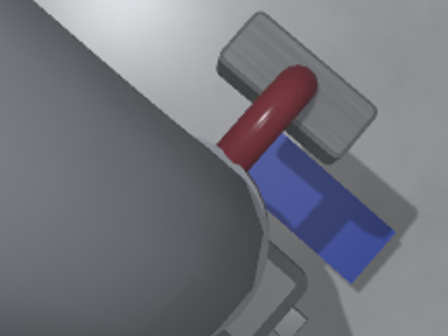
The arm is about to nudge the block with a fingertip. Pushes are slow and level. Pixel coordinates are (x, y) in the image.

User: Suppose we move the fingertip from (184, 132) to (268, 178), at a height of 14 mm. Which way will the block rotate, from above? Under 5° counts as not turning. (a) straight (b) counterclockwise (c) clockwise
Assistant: a

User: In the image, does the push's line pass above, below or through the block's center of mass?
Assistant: Through it

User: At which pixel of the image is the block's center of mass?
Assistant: (309, 202)

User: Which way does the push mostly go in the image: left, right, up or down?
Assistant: right
